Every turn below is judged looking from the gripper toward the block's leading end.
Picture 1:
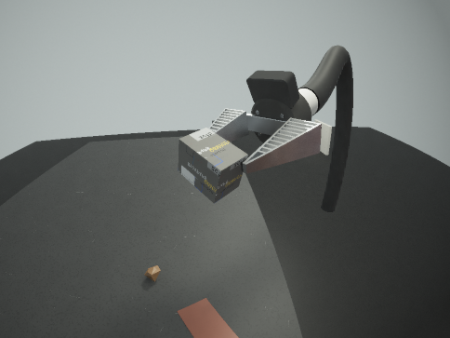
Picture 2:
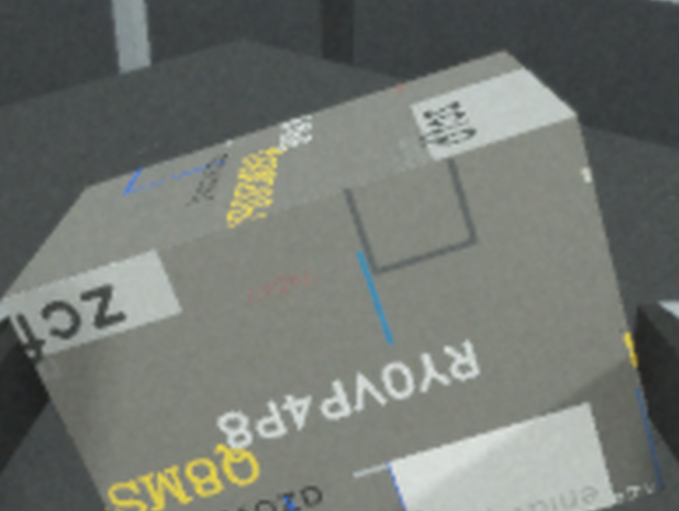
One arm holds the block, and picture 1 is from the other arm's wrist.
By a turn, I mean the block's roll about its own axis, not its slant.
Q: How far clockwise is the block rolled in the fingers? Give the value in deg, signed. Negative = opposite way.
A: -18
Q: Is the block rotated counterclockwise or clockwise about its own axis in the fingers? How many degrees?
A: Counterclockwise, 18°
